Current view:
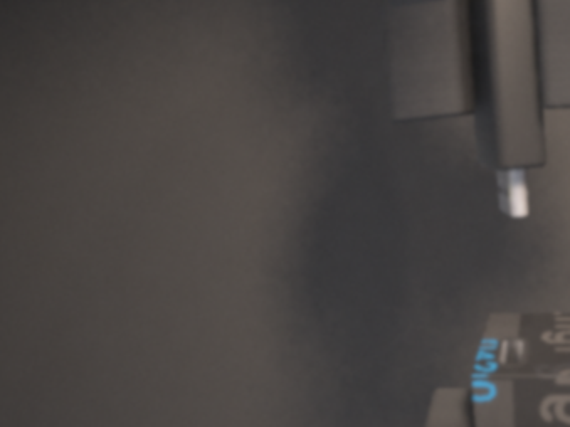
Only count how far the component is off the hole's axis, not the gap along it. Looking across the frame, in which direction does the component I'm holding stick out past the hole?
To the right.

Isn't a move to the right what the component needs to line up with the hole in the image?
No

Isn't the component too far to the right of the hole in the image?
Yes

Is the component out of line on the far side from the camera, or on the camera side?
On the far side from the camera, 1.2 mm.

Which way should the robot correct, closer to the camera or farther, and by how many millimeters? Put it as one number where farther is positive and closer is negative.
-1.2 mm

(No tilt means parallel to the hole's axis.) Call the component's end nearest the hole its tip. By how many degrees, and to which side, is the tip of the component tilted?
3.2° to the right
